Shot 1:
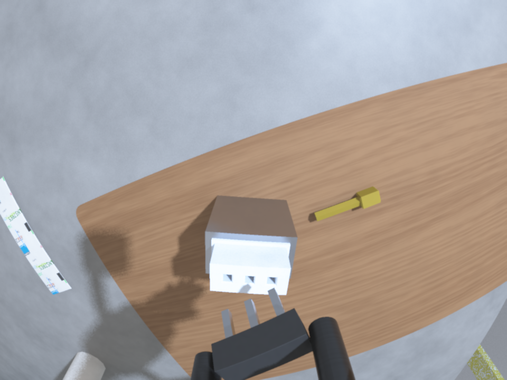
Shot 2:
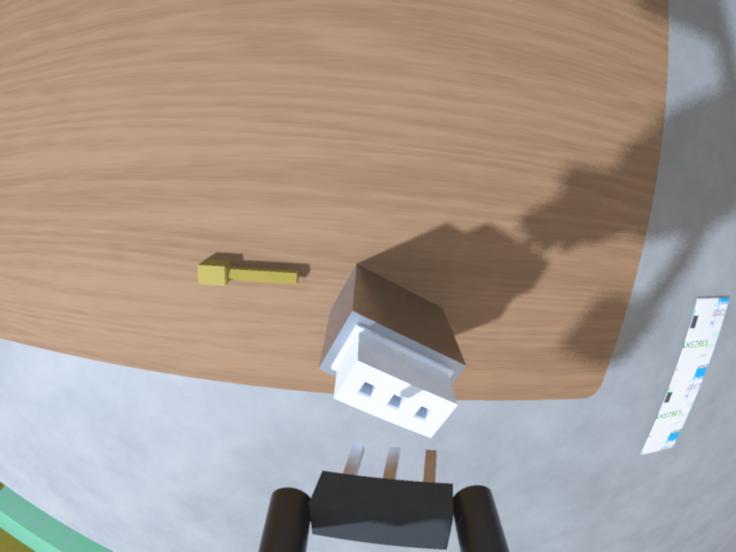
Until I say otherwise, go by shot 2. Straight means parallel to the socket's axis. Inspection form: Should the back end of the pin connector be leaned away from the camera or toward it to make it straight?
The back end should be leaned 7° away from the camera.
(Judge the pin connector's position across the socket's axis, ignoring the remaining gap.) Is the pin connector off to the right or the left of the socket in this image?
The left
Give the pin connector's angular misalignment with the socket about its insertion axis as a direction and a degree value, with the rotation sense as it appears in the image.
anticlockwise 29 deg
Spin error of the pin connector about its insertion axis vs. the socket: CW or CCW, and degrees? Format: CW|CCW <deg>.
CCW 29
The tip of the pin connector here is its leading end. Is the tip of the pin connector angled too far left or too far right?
Too far right
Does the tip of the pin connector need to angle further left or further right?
Further left
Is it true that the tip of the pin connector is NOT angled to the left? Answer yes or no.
yes
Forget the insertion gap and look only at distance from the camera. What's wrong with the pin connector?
Too far from the camera.
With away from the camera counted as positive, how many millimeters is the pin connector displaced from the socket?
4 mm
